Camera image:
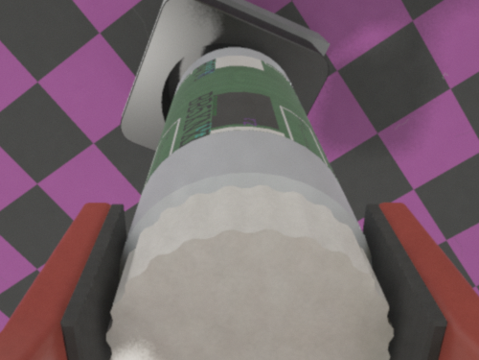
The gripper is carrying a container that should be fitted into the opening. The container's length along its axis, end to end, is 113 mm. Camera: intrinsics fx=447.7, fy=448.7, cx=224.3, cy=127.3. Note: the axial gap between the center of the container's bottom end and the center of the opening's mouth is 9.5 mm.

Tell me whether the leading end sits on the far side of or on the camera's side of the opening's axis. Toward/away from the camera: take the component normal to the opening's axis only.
Camera's side

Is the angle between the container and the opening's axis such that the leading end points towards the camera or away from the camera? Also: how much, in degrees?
0.0°
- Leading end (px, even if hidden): (234, 105)
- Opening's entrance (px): (223, 105)
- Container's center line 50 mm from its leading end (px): (238, 163)
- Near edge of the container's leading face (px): (233, 51)
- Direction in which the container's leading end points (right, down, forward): [0.00, -0.38, 0.93]
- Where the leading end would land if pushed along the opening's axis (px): (233, 97)
